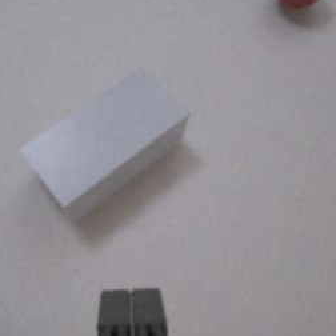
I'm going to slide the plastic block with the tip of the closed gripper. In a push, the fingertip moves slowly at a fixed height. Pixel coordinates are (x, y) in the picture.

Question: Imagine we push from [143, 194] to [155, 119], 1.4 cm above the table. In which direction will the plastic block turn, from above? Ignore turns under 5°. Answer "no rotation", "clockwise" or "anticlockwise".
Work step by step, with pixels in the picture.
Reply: In the picture, it goes mostly up.
The center of mass is at [107, 144].
The push's line passes right of the center of mass.
Pushing up, right of the center of mass, turns it counterclockwise.
Answer: anticlockwise
